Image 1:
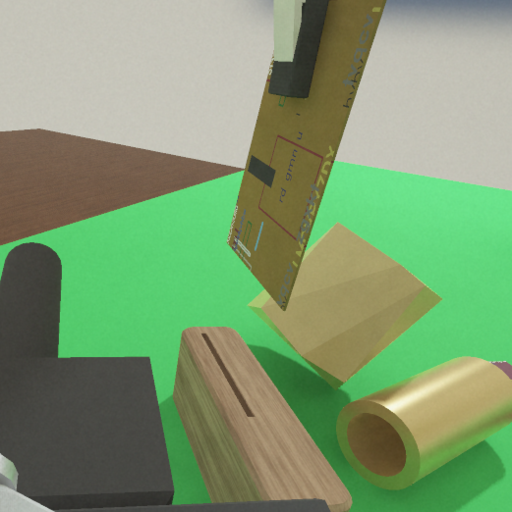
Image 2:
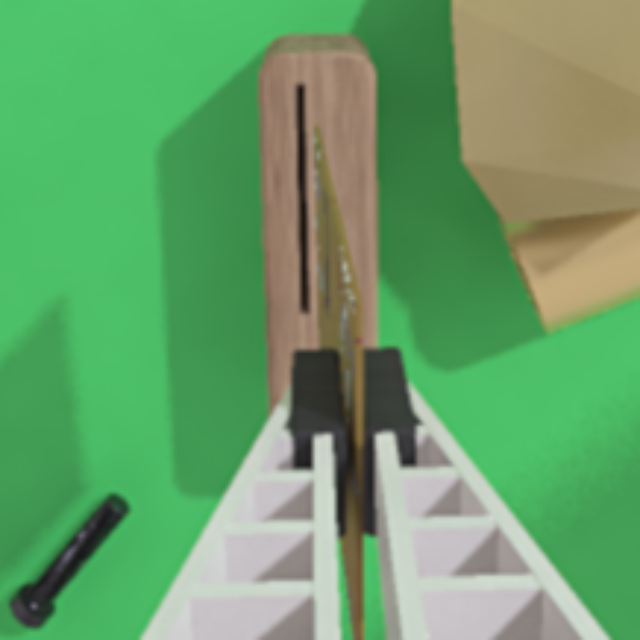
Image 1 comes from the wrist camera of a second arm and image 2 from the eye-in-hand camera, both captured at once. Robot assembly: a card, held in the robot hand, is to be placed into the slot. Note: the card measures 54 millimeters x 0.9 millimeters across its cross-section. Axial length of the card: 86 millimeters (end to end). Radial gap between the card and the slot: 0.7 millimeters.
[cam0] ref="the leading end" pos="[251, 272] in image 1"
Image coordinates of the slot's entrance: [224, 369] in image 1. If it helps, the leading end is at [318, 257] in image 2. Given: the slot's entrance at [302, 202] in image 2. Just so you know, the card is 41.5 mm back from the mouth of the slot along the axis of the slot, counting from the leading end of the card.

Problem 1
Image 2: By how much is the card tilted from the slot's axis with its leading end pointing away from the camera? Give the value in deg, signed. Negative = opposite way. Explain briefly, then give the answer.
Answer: If it were straight, the card would be seen about 18° from end-on
It's seen about 21° from end-on
Its tail end leans 21 - 18 = 3° farther from the camera, so its leading end points closer to the camera
Final answer: -3
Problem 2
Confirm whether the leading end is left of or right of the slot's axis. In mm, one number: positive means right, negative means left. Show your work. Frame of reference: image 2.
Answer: Leading end at [318, 257], slot at [302, 202]
Gap along the axis ≈ 41.5 mm
Pushed straight in, it lands at [317, 202]
Its miss has a component of 14.9 px right
Scale that way ≈ 4.3 px/mm
Offset = 14.9 / 4.3 = 3.5 mm
Final answer: +3.5
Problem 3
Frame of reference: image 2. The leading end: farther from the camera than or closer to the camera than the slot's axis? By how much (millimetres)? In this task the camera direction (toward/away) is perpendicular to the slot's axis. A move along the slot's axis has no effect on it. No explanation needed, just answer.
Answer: 0.0 mm
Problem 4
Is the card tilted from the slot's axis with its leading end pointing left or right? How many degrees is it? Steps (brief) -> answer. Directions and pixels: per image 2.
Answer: Leading end at [318, 257]
50 mm back along its center line: [338, 372]
If it were straight, that would be at [321, 358]
The difference has a component of 17.1 px right
At about 6.46 px/mm, that's 17.1 / 6.46 = 2.6 mm
Its tail end leans asin(2.6 / 50) = 3° that way, so its leading end points left
Final answer: 3° left
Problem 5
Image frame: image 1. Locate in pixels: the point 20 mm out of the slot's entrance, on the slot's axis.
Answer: [232, 324]
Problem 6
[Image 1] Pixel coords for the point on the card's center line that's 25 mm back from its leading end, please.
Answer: [270, 206]
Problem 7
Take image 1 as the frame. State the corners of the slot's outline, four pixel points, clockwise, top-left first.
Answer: [201, 333], [206, 333], [254, 416], [247, 416]
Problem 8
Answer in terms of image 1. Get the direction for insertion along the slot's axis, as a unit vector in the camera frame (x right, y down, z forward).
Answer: [-0.08, 0.91, 0.41]
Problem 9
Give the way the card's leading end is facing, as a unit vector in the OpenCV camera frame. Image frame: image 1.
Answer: [-0.14, 0.89, 0.44]
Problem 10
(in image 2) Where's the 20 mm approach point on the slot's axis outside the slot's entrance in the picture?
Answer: [301, 226]
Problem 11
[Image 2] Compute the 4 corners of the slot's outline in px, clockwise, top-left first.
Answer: [294, 84], [305, 84], [309, 313], [300, 314]
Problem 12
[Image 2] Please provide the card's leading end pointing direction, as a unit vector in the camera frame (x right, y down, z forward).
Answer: [-0.08, -0.29, 0.96]
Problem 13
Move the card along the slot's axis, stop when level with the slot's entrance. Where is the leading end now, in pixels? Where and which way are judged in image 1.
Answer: [232, 369]
